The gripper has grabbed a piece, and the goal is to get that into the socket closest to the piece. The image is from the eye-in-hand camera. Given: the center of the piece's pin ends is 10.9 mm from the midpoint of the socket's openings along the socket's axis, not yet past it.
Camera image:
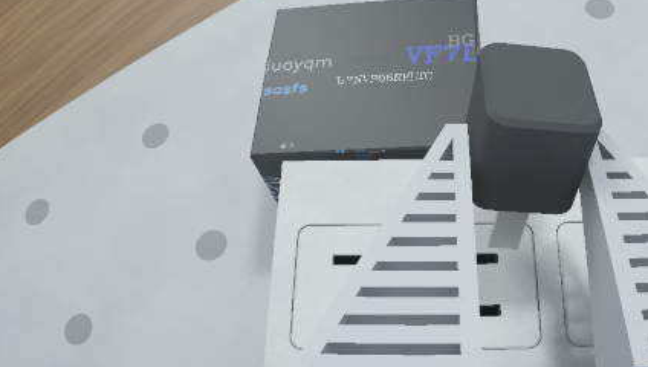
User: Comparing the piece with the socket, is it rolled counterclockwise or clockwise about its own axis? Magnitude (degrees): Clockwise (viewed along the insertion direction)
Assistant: 0°
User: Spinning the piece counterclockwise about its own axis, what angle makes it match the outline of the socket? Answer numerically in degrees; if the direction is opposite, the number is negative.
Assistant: 0
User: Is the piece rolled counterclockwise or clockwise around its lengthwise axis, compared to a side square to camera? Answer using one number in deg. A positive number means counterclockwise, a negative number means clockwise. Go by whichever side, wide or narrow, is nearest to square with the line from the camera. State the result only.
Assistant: 17
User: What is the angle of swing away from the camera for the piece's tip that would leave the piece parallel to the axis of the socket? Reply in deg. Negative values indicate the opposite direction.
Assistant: 15
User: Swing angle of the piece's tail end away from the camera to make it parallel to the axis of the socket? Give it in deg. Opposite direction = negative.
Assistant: -15
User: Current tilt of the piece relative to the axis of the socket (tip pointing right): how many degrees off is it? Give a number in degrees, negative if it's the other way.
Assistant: -4
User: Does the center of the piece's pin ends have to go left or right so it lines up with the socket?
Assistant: Left
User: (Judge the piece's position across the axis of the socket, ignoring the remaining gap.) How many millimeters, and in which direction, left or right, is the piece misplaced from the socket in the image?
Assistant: 1.4 mm, right
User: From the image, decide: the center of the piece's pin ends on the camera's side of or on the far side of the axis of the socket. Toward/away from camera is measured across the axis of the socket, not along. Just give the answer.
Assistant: Far side
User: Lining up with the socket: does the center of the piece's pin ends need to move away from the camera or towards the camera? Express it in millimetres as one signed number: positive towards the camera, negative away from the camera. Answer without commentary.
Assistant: 10.2
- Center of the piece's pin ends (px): [500, 224]
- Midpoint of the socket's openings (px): [482, 284]
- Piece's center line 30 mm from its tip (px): [529, 121]
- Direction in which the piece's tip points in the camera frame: [-0.12, 0.71, 0.69]
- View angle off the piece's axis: 43°
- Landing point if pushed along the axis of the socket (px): [496, 245]
